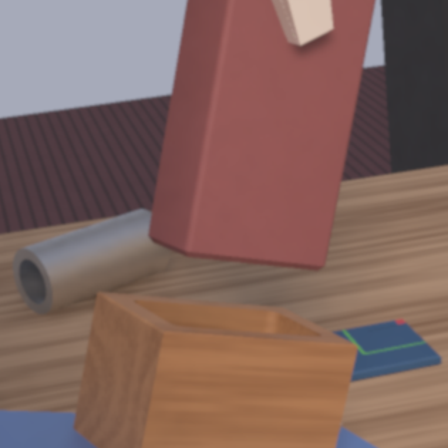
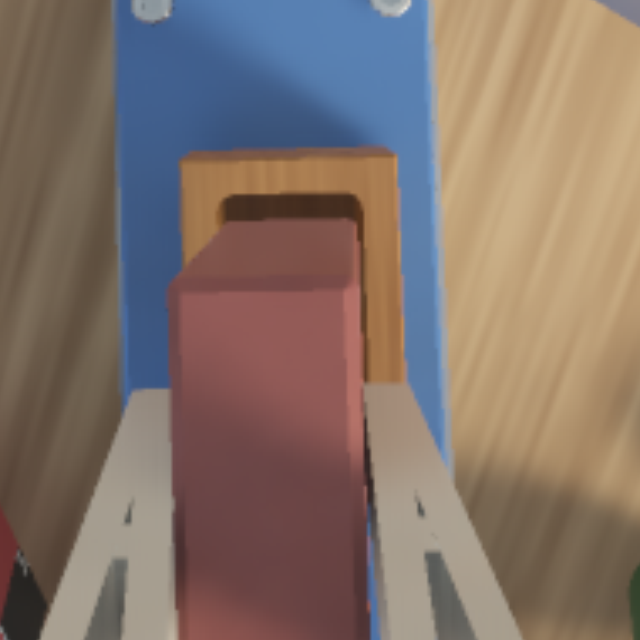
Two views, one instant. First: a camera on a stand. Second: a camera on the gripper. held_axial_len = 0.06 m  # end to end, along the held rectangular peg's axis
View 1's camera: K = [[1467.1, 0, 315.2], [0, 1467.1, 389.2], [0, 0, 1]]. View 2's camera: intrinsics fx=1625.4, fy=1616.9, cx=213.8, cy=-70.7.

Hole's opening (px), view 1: [228, 318]
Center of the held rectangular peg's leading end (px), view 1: [236, 256]
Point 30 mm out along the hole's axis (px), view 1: [259, 166]
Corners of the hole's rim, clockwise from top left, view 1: [129, 299], [276, 311], [326, 337], [174, 326]
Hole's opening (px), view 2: [293, 326]
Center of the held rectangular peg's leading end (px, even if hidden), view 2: [293, 349]
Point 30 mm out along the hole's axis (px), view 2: [293, 367]
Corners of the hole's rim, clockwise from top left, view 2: [215, 195], [362, 191], [372, 460], [223, 462]
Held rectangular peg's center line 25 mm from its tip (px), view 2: [284, 388]
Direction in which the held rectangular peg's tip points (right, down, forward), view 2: [0.09, 0.09, 0.99]
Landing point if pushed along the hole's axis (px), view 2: [293, 334]
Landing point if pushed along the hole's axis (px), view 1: [224, 317]
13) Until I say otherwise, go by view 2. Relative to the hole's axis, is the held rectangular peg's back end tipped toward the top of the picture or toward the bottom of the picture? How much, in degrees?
0°
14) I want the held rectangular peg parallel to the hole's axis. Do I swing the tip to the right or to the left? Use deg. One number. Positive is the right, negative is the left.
-2
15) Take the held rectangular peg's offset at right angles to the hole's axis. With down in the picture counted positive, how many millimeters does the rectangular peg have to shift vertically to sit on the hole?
-1 mm
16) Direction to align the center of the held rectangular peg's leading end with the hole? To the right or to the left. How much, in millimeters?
0 mm
